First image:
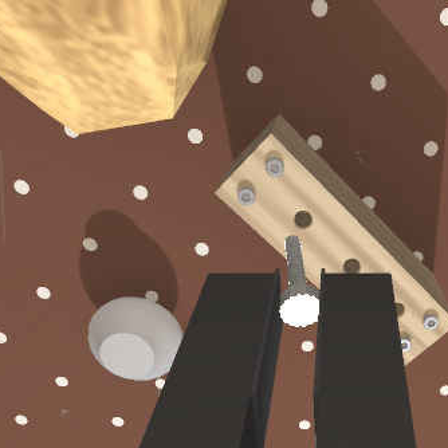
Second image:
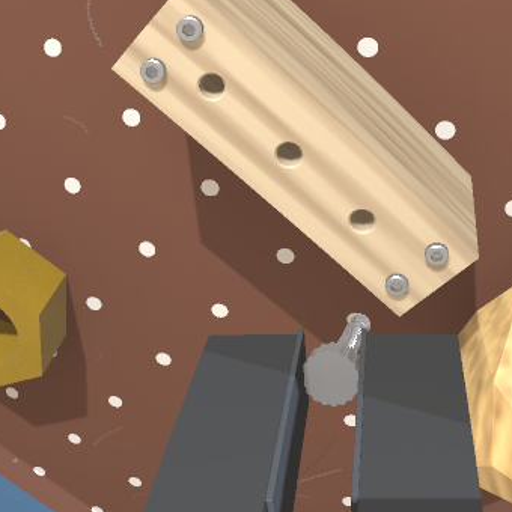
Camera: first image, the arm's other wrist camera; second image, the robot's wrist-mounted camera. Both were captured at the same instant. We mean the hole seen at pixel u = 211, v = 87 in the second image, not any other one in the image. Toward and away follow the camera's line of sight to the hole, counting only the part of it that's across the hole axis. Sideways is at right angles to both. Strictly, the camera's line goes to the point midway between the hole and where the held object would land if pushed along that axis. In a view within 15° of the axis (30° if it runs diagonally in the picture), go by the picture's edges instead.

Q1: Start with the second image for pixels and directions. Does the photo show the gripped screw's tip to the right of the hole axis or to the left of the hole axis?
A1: Right

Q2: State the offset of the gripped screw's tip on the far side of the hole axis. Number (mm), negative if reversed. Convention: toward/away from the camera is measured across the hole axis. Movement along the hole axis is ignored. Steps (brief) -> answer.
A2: The second image: tip at (360, 323), hole at (211, 87)
The first image: tip at (292, 241), hole at (396, 310)
Let g be the gap along the axis, d the offset away from the second image's camera, and s the offset to the right in the second image
s ≈ 32.8 mm
In the second image it looks 13.3 mm out along the axis: 0.4 g + 0.86 d - 0.31 s = 13.3
In the first image it looks -18.2 mm out along the axis: 0.46 g - 0.68 d - 0.57 s = -18.2
Solving: g = 24.5 mm, d = 15.9 mm
=> 15.9

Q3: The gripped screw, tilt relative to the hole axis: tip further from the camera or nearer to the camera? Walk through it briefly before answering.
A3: If it were straight, the gripped screw would be seen about 36° from end-on
It's seen about 22° from end-on
Its rear end leans 36 - 22 = 14° nearer to the camera, so its tip points further from the camera
=> Further

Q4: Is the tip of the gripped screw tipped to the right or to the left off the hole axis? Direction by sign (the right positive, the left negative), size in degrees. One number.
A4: 11
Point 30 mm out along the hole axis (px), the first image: (416, 375)
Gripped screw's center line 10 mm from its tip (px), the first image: (296, 274)
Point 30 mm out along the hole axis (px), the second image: (150, 167)
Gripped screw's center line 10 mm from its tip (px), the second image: (346, 349)
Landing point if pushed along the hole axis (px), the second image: (372, 238)
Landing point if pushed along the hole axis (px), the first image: (295, 205)
